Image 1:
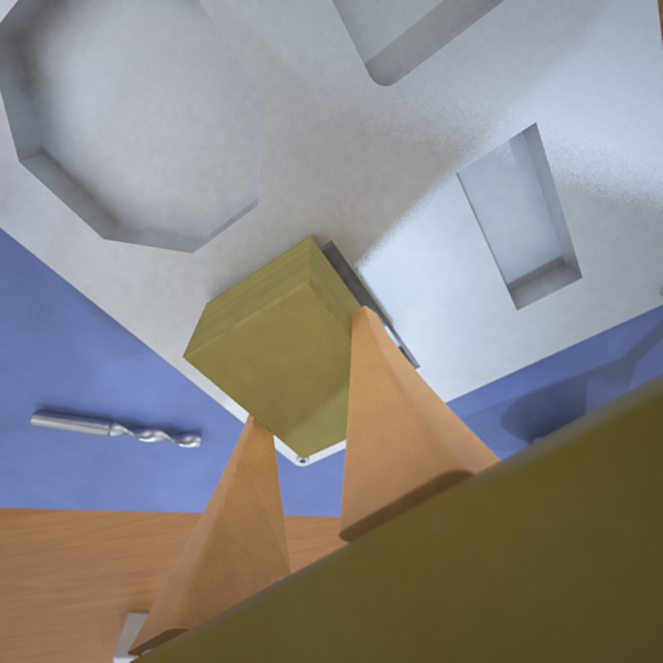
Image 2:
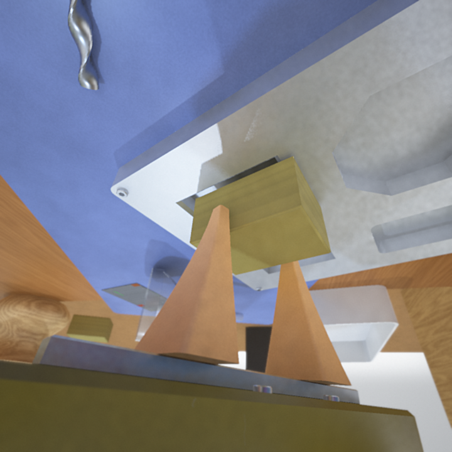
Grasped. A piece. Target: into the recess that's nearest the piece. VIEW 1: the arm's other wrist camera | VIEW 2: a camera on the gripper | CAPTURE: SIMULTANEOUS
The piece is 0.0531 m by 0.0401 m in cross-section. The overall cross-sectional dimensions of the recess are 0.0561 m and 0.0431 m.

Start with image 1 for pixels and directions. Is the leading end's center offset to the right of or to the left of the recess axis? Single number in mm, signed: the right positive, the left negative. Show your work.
Leading end at (306, 328), recess at (323, 343)
Gap along the axis ≈ 0.3 mm
Pushed straight in, it lands at (306, 328)
Its miss has a component of 17.1 px to the left
Scale that way ≈ 2.89 px/mm
Offset = 17.1 / 2.89 = 5.9 mm
Answer: -5.9

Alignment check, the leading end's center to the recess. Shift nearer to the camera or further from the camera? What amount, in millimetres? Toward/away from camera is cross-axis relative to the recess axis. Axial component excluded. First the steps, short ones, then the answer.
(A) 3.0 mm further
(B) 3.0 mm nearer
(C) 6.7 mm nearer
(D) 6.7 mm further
Image 1: leading end at (306, 328), recess at (323, 343)
Image 2: leading end at (258, 201), recess at (245, 208)
Let g be the gap along the axis, d the offset away from image 1's camera, and s the offset to the right in image 1
s ≈ -5.9 mm
In image 1 it looks -5.4 mm out along the axis: 0.61 g + 0.8 d + 0.03 s = -5.4
In image 2 it looks -3.2 mm out along the axis: 0.77 g - 0.05 d + 0.63 s = -3.2
Solving: g = 0.2 mm, d = -6.7 mm
Answer: D

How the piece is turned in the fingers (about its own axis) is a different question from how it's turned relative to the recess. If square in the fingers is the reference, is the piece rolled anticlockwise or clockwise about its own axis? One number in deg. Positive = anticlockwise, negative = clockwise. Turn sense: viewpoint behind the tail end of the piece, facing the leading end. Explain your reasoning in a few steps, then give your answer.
Across its leading end, its midline runs from (262, 353) to (354, 300)
Square in the fingers, that would run from (272, 361) to (344, 290)
So it's rolled about 15° clockwise
Answer: -15
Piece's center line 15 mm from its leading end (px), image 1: (305, 356)
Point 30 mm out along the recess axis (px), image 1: (325, 407)
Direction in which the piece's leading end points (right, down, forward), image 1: [-0.04, -0.58, 0.82]
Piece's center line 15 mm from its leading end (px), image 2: (259, 224)
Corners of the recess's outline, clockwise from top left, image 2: (180, 203), (275, 160), (308, 212), (224, 239)
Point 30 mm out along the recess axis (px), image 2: (245, 256)
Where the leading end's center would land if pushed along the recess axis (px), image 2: (258, 201)
